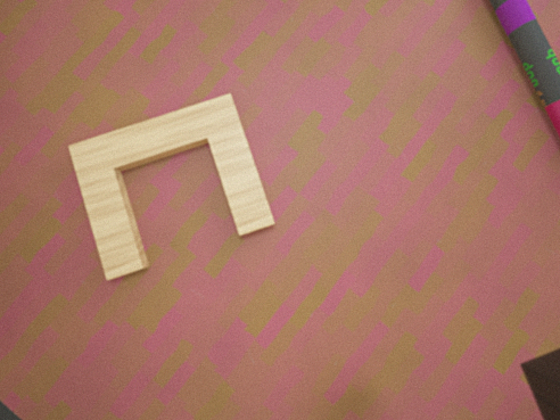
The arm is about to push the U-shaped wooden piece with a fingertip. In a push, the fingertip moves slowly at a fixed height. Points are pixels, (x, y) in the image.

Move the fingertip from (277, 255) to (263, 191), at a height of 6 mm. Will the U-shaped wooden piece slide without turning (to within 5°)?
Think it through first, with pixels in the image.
In the image, it goes mostly up.
The center of mass is at (168, 173).
The push's line passes right of the center of mass.
Pushing up, right of the center of mass, turns it counterclockwise.
Answer: No.
